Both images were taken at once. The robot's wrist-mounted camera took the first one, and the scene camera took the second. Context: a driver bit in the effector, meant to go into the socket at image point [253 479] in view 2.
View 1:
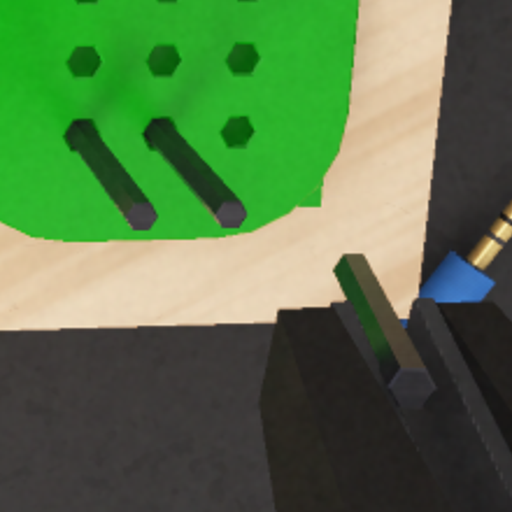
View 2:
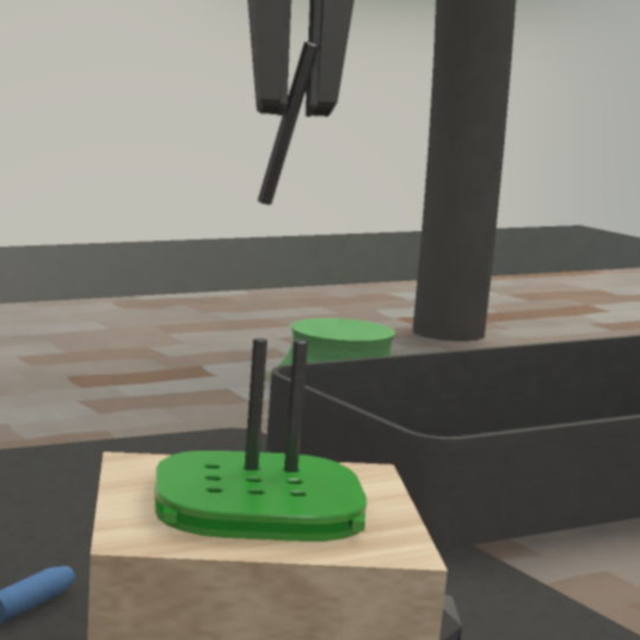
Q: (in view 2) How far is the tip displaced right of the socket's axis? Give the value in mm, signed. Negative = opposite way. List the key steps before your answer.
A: Tip at (264, 203), socket at (253, 479)
Gap along the axis ≈ 67.6 mm
Pushed straight in, it lands at (245, 474)
Its miss has a component of 8.1 px left
Scale that way ≈ 4.01 px/mm
Offset = 8.1 / 4.01 = 2.0 mm
Final answer: -2.0

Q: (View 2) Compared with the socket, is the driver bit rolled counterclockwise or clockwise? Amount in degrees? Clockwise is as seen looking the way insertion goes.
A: 0°

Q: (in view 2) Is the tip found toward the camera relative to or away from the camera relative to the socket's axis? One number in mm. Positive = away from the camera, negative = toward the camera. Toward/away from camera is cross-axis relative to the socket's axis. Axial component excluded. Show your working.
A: View 2: tip at (264, 203), socket at (253, 479)
View 1: tip at (352, 269), socket at (165, 60)
Let g be the gap along the axis, d the offset away from view 2's camera, and s the offset to the right in view 2
s ≈ -2.0 mm
In view 2 it looks 65.5 mm out along the axis: 0.95 g + 0.31 d = 65.5
In view 1 it looks 1.6 mm across the axis (down is positive): 0.78 d + 0.63 s = 1.6
Solving: g = 67.8 mm, d = 3.7 mm
Final answer: 3.7

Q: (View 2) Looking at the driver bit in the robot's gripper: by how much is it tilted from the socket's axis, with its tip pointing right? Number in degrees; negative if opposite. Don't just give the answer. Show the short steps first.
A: Tip at (264, 203)
30 mm back along its center line: (301, 78)
If it were straight, that would be at (273, 72)
The difference has a component of 28.7 px right
At about 4.36 px/mm, that's 28.7 / 4.36 = 6.6 mm
Its rear end leans asin(6.6 / 30) = 13° that way, so its tip points left
Final answer: -13

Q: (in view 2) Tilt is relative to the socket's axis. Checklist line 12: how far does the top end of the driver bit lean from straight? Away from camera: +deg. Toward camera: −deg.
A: -5°

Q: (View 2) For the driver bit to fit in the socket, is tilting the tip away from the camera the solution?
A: No
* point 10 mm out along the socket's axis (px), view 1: (184, 80)
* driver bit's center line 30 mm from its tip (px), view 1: (397, 359)
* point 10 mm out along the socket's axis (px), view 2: (256, 441)
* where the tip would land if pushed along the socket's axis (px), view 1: (176, 90)

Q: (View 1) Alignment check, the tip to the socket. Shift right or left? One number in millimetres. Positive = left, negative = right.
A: 1.7

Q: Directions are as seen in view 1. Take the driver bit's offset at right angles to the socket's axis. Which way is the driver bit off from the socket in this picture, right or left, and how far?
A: Right, 1.7 mm

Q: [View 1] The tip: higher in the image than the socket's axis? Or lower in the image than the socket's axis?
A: lower
